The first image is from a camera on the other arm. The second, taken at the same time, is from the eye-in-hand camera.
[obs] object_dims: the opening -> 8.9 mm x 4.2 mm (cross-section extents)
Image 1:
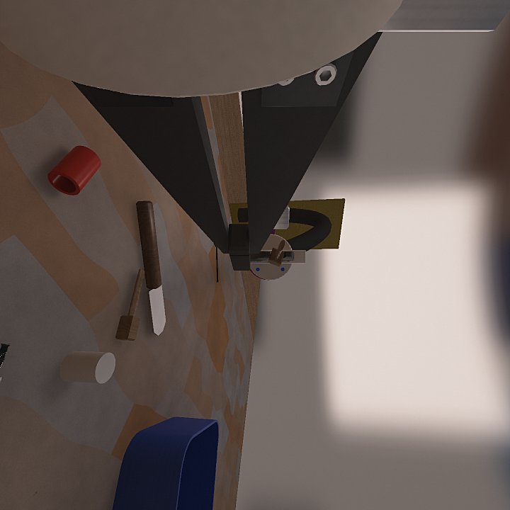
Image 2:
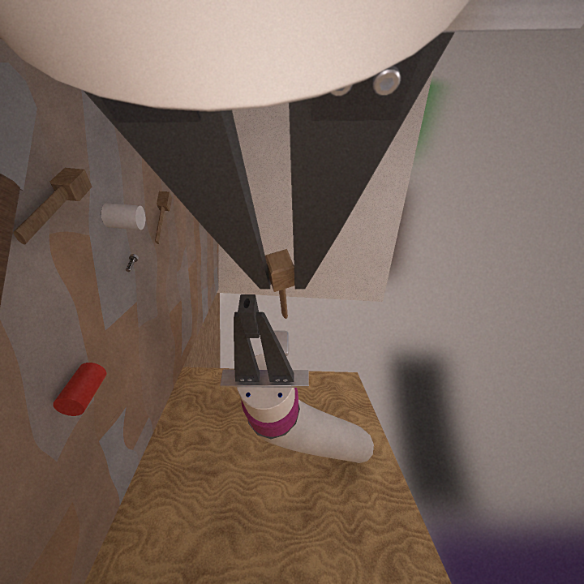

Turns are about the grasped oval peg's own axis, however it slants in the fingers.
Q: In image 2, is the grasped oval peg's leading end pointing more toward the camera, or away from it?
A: Away
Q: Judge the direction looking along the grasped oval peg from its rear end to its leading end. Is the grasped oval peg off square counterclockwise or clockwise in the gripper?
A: Counterclockwise
